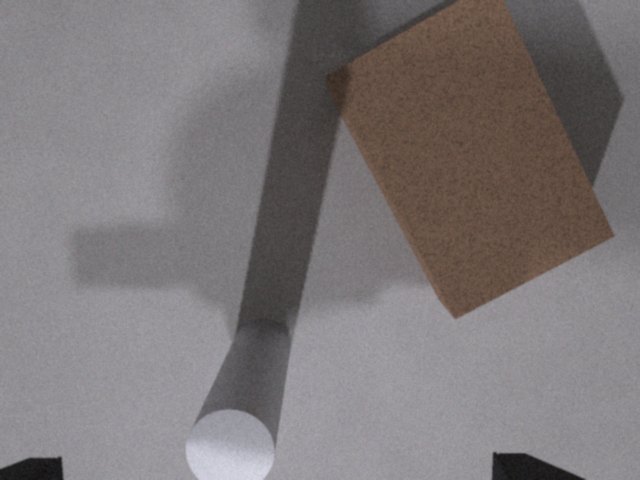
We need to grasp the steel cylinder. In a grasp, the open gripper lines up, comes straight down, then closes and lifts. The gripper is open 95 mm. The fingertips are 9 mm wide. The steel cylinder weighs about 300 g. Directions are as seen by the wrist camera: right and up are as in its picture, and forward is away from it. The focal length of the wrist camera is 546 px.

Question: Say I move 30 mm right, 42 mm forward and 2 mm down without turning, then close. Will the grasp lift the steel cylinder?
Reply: No.
